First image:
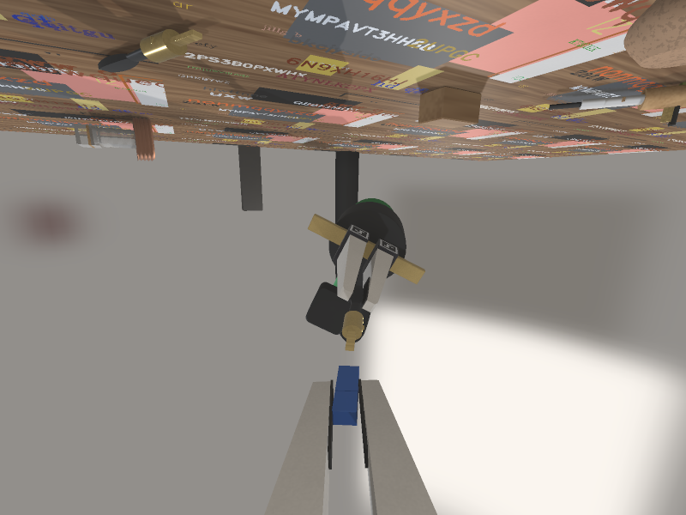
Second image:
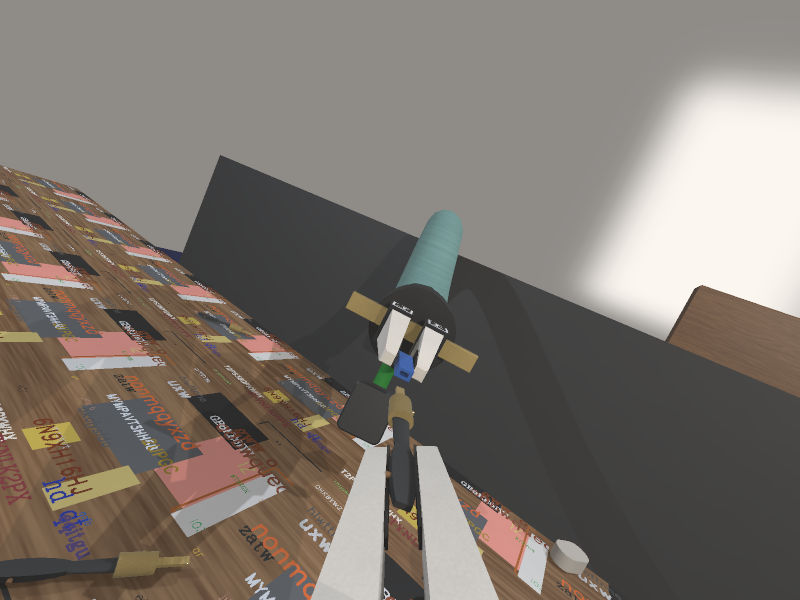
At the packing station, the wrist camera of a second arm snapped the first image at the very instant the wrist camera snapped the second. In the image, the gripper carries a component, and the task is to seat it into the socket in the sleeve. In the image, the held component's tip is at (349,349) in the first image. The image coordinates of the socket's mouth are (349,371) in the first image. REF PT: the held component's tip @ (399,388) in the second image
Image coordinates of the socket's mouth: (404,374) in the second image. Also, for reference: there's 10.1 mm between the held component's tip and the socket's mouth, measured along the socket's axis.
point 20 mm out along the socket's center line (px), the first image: (351,344)
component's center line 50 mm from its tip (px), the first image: (356,300)
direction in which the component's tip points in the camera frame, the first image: [-0.10, 0.29, -0.95]
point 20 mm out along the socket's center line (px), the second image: (404,391)
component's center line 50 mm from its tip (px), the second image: (401,457)
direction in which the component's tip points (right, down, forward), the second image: [-0.01, -0.17, 0.98]
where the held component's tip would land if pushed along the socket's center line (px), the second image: (399,380)
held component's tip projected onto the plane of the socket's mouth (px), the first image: (348,363)
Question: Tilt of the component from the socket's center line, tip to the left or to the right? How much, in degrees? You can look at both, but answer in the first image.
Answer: left, 1°
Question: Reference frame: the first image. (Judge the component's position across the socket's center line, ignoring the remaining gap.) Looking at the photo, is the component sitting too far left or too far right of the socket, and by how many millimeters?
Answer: Too far left, 0.8 mm
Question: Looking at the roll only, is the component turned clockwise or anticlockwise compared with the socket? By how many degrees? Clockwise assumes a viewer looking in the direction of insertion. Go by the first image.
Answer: Unclear from this view: probably between 4° clockwise and 25° anticlockwise. I'd look again from closer, or from another side.
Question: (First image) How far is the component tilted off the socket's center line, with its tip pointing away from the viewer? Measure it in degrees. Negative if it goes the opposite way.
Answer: 1
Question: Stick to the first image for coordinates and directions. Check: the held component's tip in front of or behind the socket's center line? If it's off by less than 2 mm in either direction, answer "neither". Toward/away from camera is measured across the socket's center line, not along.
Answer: in front
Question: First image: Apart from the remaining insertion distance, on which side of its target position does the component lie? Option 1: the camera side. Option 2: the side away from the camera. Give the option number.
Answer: 1
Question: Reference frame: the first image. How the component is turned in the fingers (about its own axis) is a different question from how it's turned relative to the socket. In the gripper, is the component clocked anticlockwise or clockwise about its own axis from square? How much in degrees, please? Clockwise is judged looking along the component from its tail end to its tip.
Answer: Unclear from this view: somewhere between 37° clockwise and 9° clockwise. I'd look again from closer, or from another side.
